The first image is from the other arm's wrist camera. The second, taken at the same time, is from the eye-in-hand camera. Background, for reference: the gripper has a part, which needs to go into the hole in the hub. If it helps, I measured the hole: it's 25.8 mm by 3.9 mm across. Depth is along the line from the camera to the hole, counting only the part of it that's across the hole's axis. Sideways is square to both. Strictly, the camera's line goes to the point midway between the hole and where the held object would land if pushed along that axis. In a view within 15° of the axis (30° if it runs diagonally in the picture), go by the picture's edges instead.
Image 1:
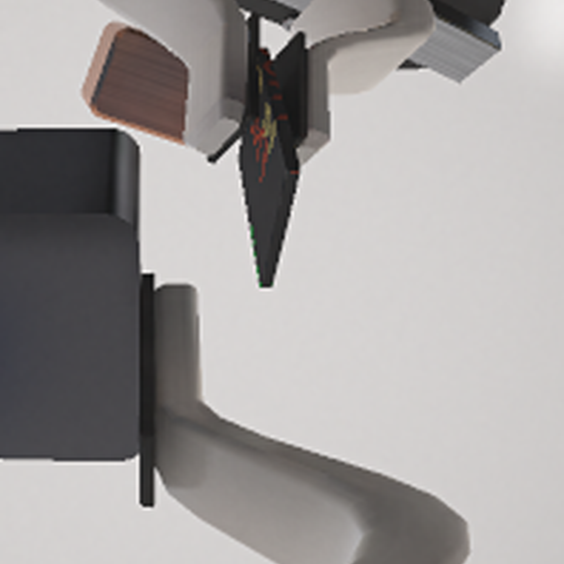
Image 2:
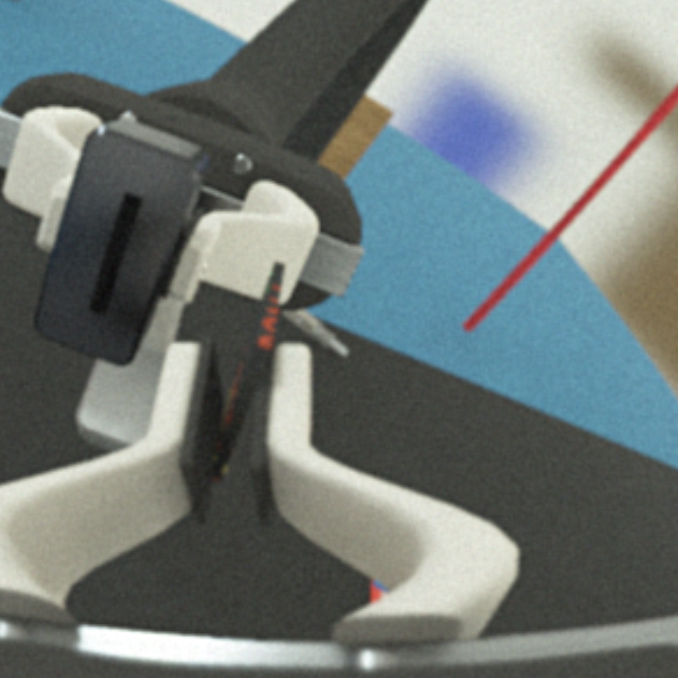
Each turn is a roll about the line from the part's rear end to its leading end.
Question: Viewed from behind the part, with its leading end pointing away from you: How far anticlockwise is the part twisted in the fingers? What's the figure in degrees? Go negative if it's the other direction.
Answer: -20
